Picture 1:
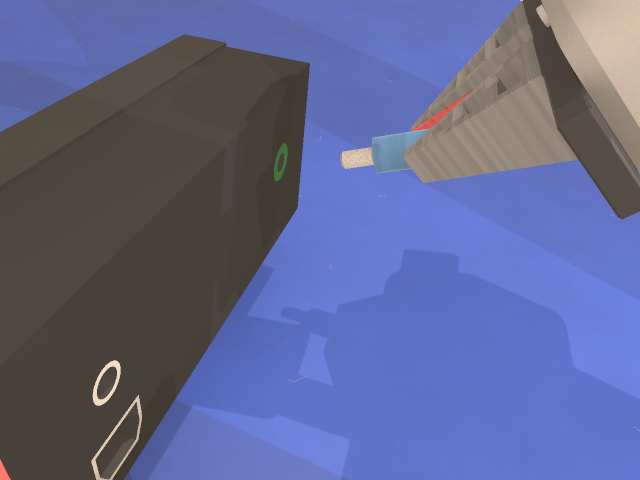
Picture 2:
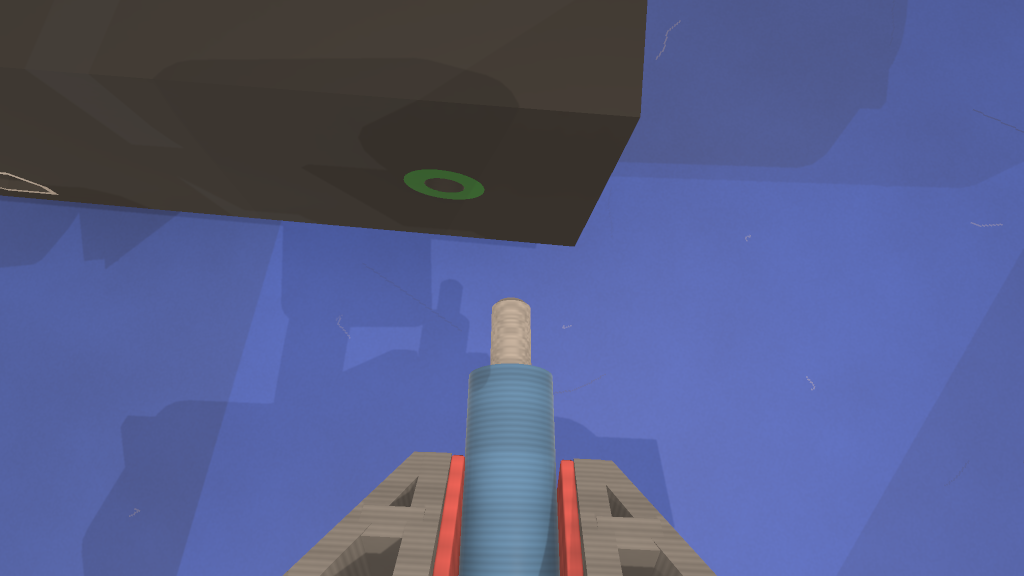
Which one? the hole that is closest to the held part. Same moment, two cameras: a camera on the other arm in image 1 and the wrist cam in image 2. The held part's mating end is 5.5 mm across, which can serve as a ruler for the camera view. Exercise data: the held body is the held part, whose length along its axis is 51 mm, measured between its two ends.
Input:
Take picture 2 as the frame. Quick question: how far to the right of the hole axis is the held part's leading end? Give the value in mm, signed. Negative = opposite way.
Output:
11
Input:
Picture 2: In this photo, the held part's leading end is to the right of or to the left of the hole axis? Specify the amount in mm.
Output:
11 mm right
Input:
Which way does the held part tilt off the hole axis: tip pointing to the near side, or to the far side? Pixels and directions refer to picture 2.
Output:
Far side
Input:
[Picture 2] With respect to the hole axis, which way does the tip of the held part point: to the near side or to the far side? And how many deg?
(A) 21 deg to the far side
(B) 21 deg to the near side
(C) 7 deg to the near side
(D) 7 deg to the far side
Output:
A
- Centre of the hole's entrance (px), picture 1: [280, 162]
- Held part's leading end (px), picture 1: [341, 160]
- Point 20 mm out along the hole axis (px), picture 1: [343, 177]
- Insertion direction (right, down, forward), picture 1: [-0.95, -0.25, 0.18]
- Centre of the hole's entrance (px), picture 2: [444, 185]
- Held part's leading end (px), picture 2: [511, 303]
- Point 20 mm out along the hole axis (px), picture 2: [428, 320]
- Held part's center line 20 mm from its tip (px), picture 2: [510, 448]
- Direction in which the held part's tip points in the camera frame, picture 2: [0.01, -0.88, 0.48]
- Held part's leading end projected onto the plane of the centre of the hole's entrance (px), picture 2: [521, 194]
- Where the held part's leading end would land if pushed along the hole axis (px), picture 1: [292, 149]
